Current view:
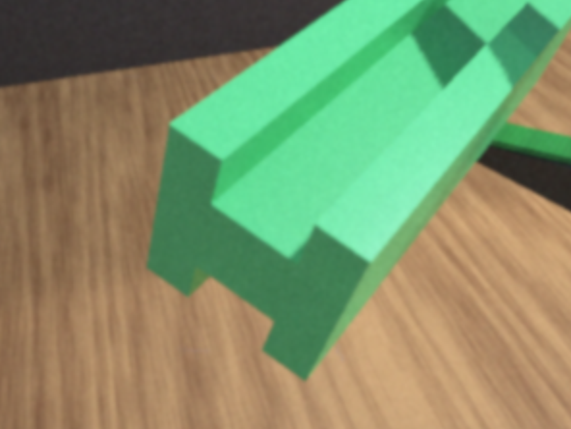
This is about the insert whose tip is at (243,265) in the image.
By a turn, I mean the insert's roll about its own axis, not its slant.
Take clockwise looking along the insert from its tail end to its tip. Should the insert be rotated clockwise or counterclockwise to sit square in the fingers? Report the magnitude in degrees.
23° clockwise
